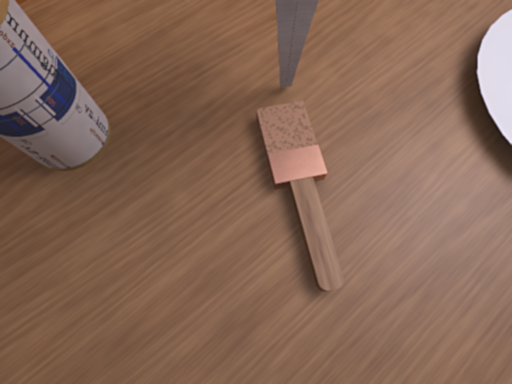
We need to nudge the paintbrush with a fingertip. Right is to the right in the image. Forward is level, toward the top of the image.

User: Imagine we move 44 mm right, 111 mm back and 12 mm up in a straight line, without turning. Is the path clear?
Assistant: No.
